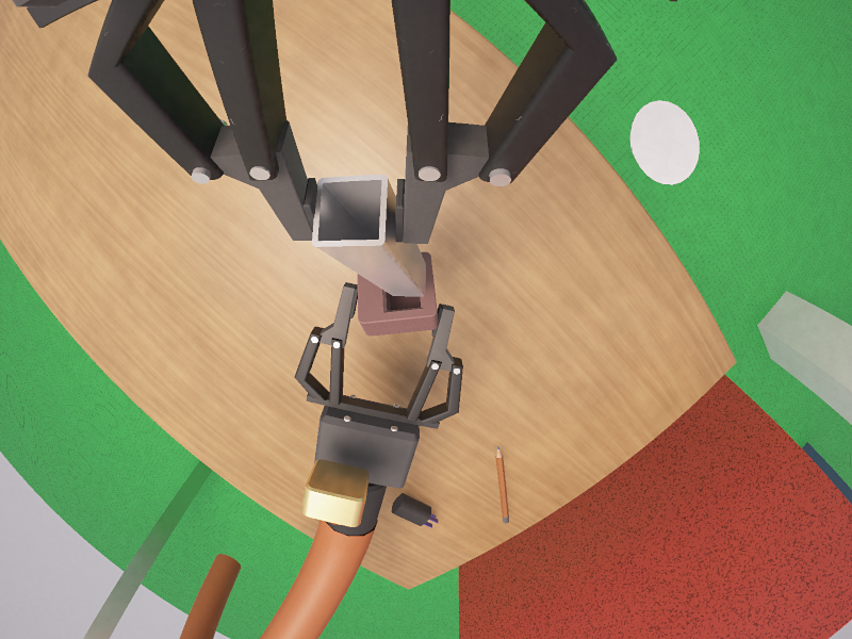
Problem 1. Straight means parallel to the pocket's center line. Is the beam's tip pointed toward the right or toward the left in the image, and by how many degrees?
Toward the right, 6°
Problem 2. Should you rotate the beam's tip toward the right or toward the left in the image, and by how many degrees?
Toward the left, 6°
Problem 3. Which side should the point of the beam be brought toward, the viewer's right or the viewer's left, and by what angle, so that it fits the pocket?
The viewer's left, 6°
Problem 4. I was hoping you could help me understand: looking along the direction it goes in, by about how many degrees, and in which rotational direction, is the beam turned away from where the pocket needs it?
8° clockwise
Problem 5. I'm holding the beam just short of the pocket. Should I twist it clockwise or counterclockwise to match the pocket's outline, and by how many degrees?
Counterclockwise, 8 degrees.
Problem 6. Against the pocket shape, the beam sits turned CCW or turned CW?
CW
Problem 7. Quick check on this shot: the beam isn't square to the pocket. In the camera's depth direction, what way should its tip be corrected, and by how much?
Toward the camera, 20°
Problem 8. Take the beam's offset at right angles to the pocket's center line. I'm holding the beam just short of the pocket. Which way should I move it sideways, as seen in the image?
Left.
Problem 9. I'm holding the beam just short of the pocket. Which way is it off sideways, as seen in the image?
Right.
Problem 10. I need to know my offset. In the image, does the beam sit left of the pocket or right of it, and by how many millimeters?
Right of it, 5.4 mm
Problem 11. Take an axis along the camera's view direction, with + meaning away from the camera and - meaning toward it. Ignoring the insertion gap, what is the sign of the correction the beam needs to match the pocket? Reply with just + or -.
-
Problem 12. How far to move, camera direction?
1.3 mm toward the camera.
